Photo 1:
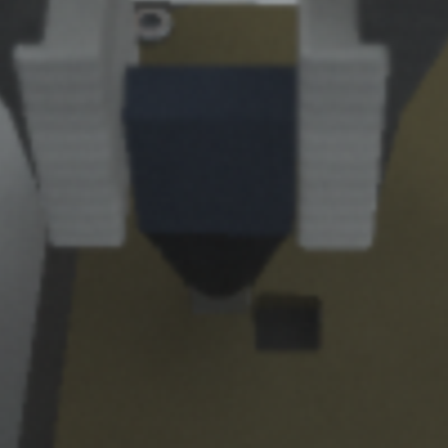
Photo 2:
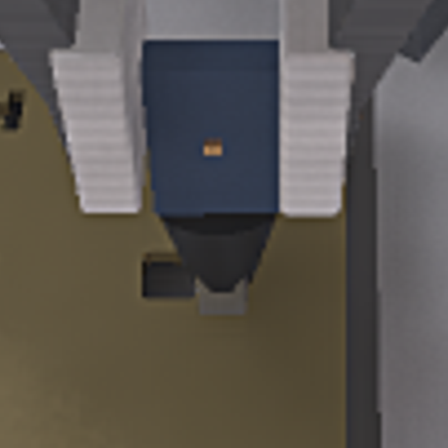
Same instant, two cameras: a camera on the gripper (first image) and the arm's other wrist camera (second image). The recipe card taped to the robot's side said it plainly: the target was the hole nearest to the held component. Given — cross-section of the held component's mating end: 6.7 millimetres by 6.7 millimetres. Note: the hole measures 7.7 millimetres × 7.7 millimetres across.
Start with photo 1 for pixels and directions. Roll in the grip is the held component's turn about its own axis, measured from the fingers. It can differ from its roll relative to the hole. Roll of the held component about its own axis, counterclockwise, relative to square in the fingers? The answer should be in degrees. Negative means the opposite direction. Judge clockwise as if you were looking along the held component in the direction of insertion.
0
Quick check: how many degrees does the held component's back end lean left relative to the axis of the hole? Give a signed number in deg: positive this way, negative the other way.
0
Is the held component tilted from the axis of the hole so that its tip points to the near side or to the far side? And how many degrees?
10° to the far side
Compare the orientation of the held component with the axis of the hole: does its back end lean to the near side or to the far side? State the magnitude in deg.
10° to the near side
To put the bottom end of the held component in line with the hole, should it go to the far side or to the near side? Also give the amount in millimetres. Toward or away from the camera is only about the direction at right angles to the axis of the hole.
4 mm to the near side
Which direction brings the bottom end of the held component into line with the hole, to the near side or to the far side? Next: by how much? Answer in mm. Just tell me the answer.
4 mm to the near side
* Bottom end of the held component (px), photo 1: (220, 287)
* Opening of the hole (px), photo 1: (287, 321)
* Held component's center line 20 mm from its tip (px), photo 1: (216, 206)
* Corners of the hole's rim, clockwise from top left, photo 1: (254, 292), (322, 294), (320, 352), (251, 349)
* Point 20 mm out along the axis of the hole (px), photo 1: (290, 215)
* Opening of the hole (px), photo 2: (169, 275)
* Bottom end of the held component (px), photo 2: (223, 296)
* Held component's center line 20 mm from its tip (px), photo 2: (217, 194)
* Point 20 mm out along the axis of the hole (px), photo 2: (158, 193)
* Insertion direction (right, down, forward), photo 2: [0.01, 0.55, 0.83]
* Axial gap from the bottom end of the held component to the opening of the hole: 1 mm
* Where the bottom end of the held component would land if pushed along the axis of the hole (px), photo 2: (223, 300)
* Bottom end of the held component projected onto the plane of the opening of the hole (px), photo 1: (220, 291)
